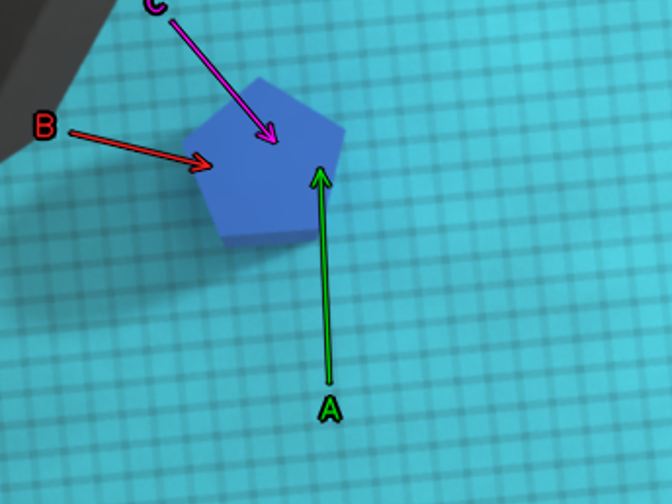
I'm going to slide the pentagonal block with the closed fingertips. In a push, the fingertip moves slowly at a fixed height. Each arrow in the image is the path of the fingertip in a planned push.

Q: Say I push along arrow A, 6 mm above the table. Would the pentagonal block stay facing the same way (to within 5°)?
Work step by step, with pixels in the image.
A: The push goes from (329, 382) to (320, 170).
In the image, it goes mostly up.
The center of mass is at (266, 173). Projected to the push's height, it's at (266, 180).
The push's line passes right of the center of mass.
Pushing up, right of the center of mass, turns it counterclockwise.
Answer: No
